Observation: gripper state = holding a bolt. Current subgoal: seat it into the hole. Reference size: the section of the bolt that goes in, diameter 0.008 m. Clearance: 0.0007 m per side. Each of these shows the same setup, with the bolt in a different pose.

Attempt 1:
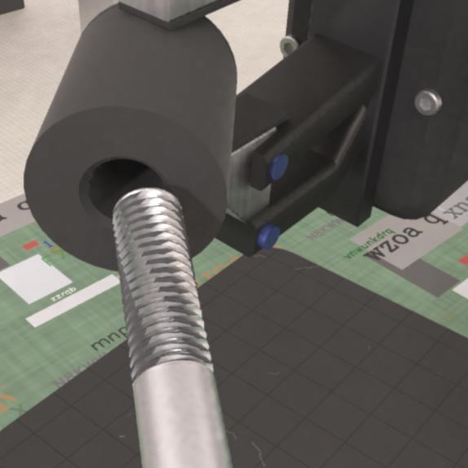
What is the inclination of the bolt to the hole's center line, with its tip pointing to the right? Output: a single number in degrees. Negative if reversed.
-15
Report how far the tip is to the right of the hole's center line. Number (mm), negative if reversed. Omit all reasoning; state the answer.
+3
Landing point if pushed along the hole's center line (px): (150,192)

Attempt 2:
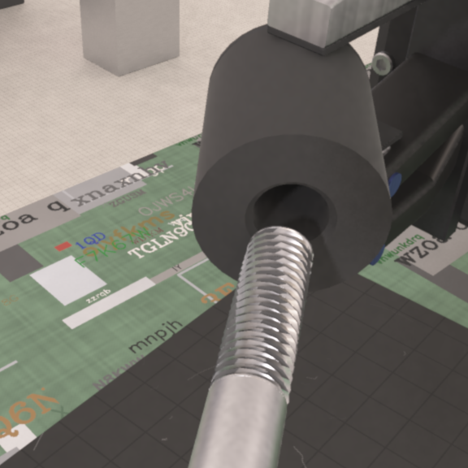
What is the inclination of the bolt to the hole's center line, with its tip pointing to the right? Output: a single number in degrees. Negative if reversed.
+8
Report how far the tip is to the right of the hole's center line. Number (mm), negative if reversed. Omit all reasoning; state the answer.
-1
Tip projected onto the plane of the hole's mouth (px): (280,233)

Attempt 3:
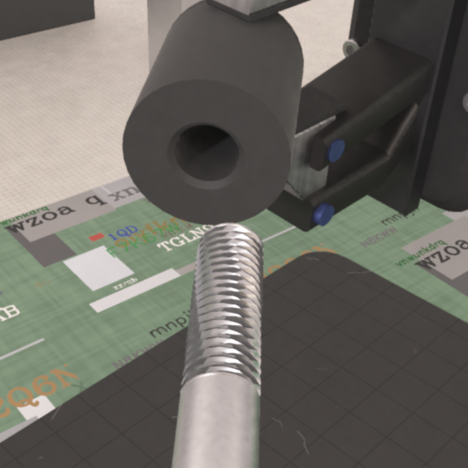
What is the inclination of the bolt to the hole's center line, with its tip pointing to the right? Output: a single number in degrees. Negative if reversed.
-5
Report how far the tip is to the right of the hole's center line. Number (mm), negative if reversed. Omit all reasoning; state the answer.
+6
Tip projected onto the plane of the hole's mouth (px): (250,155)

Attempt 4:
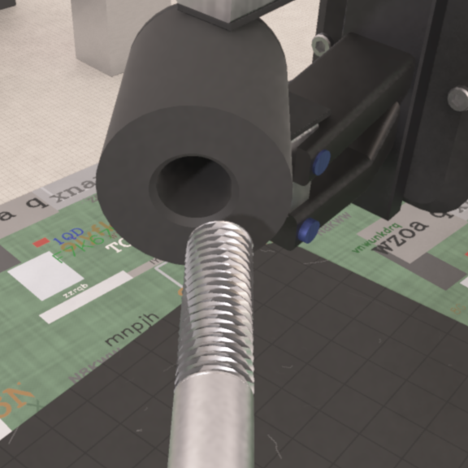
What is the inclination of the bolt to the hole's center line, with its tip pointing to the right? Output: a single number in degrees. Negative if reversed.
-1
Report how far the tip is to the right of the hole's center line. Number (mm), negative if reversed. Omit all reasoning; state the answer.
+4
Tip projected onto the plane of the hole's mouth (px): (221,216)

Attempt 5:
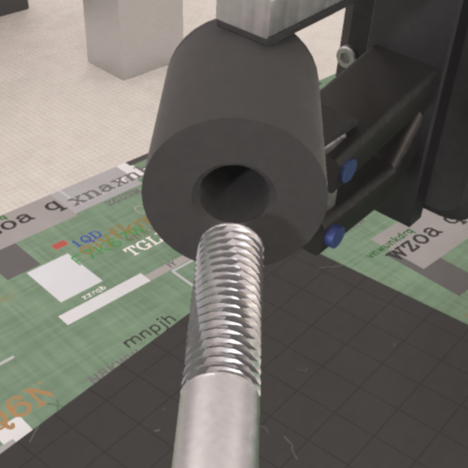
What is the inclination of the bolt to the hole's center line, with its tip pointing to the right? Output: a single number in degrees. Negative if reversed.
0
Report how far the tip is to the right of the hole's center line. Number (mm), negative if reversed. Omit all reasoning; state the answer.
0
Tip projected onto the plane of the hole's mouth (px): (234,198)

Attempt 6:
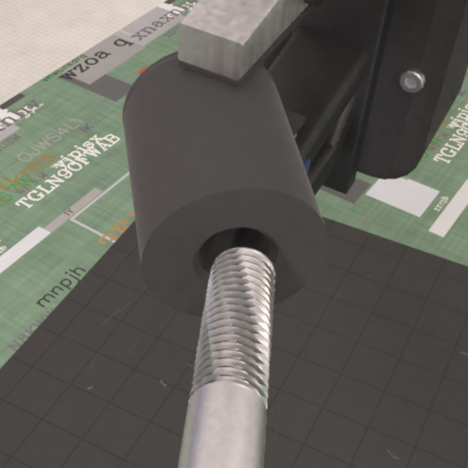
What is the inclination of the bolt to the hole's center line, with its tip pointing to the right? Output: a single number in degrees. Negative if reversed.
+12
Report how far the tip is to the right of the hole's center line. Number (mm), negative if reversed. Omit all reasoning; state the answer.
0
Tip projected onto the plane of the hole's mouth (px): (236,247)

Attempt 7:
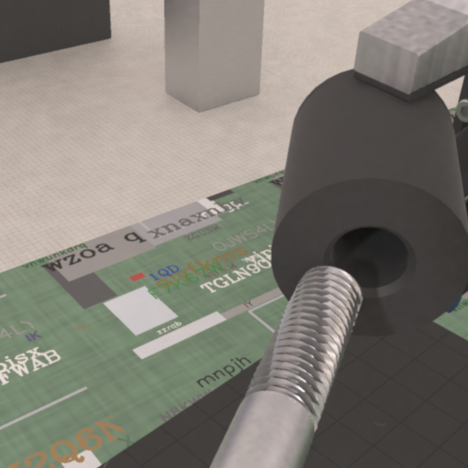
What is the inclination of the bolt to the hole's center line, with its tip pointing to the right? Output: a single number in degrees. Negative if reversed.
+11
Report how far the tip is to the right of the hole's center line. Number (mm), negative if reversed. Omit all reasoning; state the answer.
-4
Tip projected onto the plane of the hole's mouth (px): (331,276)

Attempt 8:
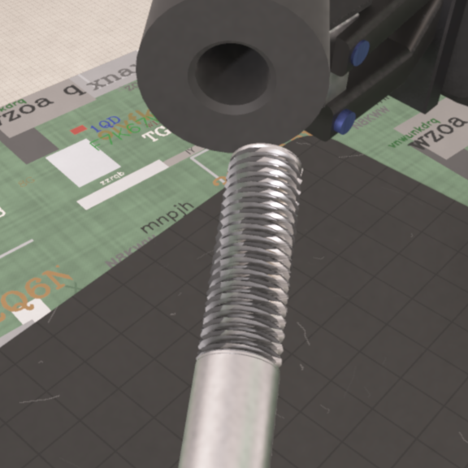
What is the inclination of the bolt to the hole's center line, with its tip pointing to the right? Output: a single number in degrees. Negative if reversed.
+2
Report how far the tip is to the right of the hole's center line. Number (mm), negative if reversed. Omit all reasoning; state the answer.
+5
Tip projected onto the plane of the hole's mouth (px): (273,65)
